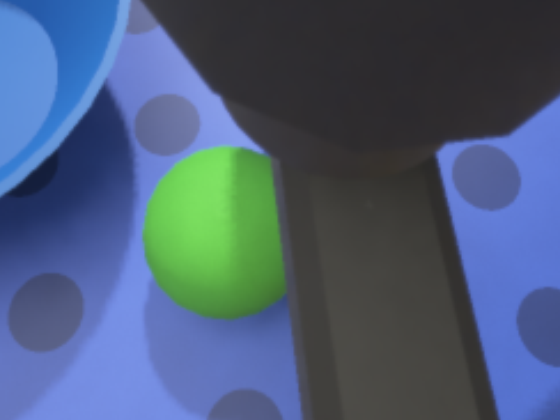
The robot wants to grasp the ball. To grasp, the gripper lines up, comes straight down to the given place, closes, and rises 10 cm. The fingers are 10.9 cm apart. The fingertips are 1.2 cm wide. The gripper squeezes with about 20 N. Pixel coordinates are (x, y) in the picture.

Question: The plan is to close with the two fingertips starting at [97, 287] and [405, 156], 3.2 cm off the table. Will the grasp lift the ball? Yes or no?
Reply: Yes
